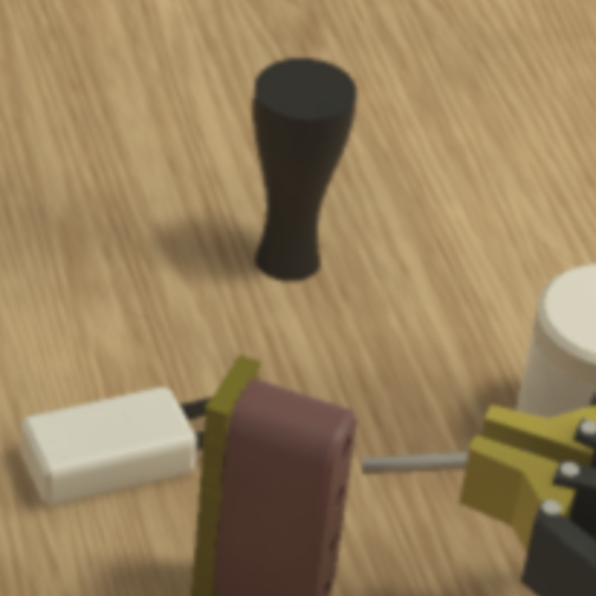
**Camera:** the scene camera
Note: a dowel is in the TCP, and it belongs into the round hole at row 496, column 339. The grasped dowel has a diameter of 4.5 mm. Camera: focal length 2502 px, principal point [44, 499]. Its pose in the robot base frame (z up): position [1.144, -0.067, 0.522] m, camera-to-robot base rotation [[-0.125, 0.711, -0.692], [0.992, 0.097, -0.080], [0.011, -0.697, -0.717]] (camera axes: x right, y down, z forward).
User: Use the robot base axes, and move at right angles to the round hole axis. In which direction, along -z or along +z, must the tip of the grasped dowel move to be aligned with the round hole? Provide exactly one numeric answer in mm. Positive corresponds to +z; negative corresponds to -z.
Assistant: -1.4
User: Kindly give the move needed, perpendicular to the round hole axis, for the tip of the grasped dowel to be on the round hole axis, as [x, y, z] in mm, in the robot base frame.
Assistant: [11.1, -3.7, -1.4]
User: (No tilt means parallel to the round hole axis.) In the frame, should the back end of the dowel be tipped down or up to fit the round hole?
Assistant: down
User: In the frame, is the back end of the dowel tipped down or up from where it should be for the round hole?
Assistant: up
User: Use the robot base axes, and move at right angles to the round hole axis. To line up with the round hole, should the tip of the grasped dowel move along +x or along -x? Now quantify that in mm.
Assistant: 11.1 mm +x
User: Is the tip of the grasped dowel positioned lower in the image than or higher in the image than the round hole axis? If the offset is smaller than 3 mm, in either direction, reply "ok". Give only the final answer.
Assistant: Higher
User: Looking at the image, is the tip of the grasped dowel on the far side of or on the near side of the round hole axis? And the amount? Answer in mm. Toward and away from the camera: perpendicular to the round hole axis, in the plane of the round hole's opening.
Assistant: Unclear from this view: somewhere between 2.0 mm to the near side and 15.0 mm to the far side. I'd look again from closer, or from another side.
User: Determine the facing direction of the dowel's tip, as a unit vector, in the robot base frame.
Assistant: [-0.06, -0.96, -0.26]
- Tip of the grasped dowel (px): [362, 466]
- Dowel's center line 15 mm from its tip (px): [418, 463]
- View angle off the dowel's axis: 79°
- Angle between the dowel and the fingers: 21°
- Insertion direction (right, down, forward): [-0.90, -0.32, 0.30]
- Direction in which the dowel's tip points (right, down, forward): [-0.95, 0.05, 0.31]
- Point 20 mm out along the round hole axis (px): [411, 520]
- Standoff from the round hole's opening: 1.8 mm
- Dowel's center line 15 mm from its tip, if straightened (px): [415, 484]
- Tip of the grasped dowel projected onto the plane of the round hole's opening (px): [356, 464]
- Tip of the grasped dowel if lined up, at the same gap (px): [346, 498]
